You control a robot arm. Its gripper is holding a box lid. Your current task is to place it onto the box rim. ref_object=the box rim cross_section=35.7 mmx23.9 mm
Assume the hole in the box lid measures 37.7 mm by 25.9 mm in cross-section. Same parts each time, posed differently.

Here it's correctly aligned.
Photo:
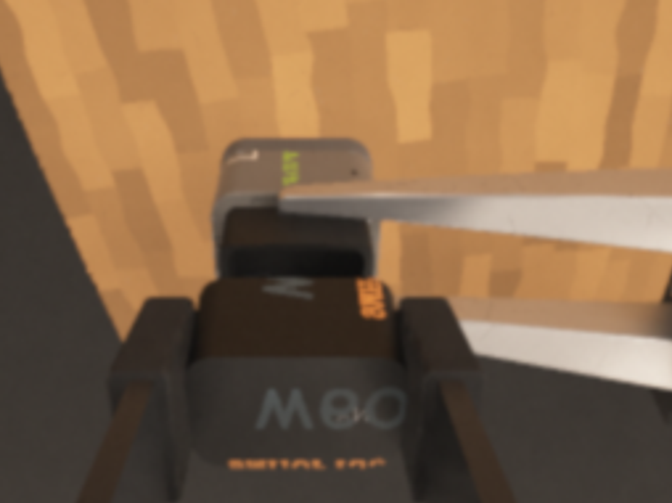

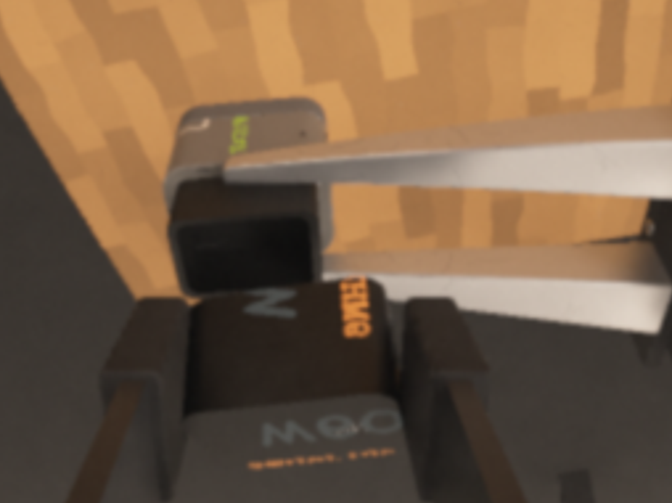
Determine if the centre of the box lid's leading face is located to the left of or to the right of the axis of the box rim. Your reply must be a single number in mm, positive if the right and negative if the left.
11.4

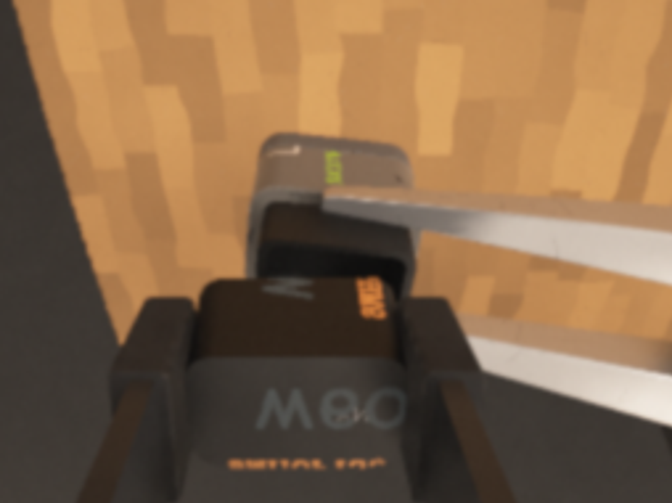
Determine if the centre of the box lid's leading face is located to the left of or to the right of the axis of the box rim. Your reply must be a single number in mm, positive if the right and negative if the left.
-7.8

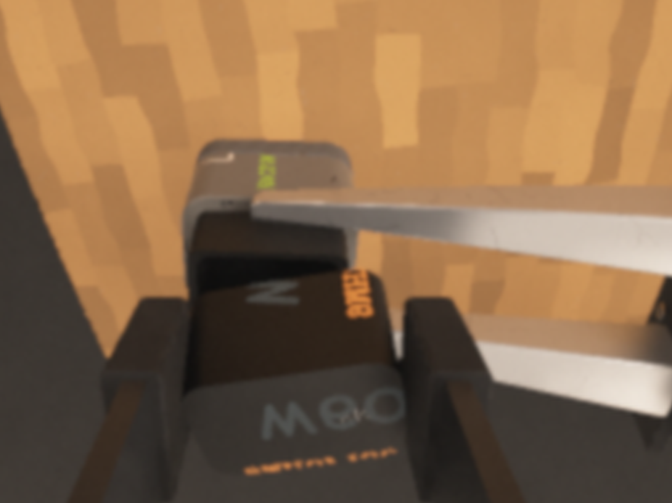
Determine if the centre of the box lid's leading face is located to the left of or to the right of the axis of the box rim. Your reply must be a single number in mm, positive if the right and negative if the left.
6.1

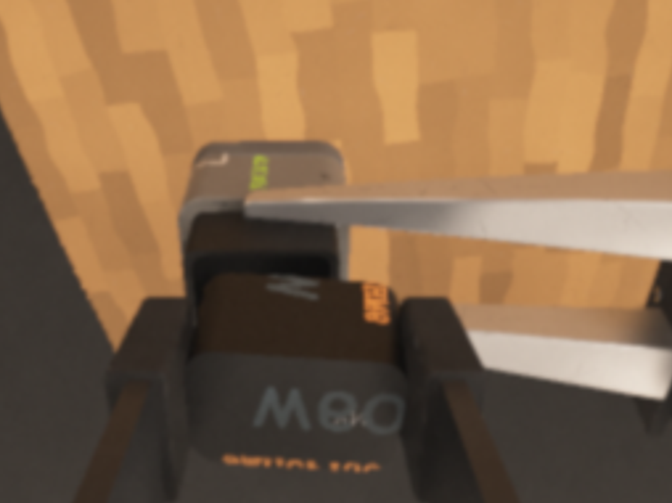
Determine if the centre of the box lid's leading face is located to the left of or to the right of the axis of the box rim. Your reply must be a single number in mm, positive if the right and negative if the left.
8.7
